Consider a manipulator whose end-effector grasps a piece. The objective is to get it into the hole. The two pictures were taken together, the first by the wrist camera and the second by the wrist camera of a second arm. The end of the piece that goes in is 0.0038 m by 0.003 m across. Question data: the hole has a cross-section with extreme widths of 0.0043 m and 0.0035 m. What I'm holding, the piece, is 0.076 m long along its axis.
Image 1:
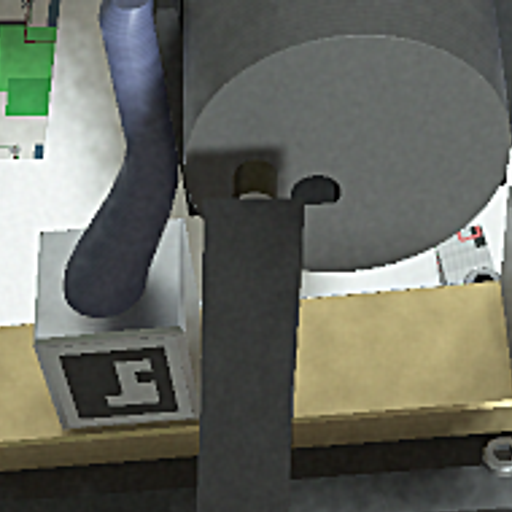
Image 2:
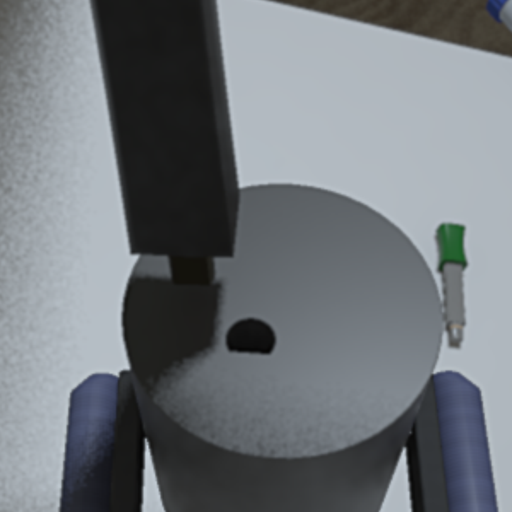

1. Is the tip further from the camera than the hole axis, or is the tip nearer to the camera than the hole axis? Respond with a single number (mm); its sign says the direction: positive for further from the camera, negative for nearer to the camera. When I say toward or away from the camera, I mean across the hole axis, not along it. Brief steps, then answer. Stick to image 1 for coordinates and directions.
Image 1: tip at (256, 176), hole at (315, 193)
Image 2: tip at (193, 275), hole at (250, 339)
Let g be the gap along the axis, d the offset away from image 1's camera, and s the offset to the right in image 1
s ≈ -5.0 mm
In image 1 it looks -1.7 mm out along the axis: 0.74 g + 0.67 d + 0.02 s = -1.7
In image 2 it looks 5.4 mm out along the axis: 0.5 g - 0.87 d - 0.02 s = 5.4
Solving: g = 2.2 mm, d = -4.8 mm
Answer: -4.8
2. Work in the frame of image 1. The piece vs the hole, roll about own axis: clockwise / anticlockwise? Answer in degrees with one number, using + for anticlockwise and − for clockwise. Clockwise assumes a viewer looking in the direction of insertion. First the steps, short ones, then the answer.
Across its tip, its midline runs from (233, 177) to (278, 176)
Matched to the hole, that would run from (233, 176) to (278, 176)
So it's rolled about 1° anticlockwise
Answer: 1
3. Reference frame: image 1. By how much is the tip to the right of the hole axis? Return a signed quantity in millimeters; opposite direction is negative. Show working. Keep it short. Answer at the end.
Tip at (256, 176), hole at (315, 193)
Gap along the axis ≈ 2.2 mm
Pushed straight in, it lands at (255, 157)
Its miss has a component of 58.8 px to the left
Scale that way ≈ 11.76 px/mm
Offset = 58.8 / 11.76 = 5.0 mm
Answer: -5.0
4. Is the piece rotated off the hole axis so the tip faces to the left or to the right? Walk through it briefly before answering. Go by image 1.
Tip at (256, 176)
30 mm back along its center line: (245, 459)
If it were straight, that would be at (265, 484)
The difference has a component of 18.0 px to the left
At about 13.57 px/mm, that's 18.0 / 13.57 = 1.3 mm
Its rear end leans asin(1.3 / 30) = 2° that way, so its tip points to the right
Answer: Right
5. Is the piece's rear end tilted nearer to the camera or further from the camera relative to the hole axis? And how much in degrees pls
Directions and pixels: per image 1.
6 degrees nearer
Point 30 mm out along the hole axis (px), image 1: (331, 489)
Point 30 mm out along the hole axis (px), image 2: (252, 70)
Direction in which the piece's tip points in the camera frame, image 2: [0.04, 0.54, 0.84]
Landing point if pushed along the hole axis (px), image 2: (194, 289)
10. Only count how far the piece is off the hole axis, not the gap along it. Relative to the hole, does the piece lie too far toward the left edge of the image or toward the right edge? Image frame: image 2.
It lies too far toward the left edge.
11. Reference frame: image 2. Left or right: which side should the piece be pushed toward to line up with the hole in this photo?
right
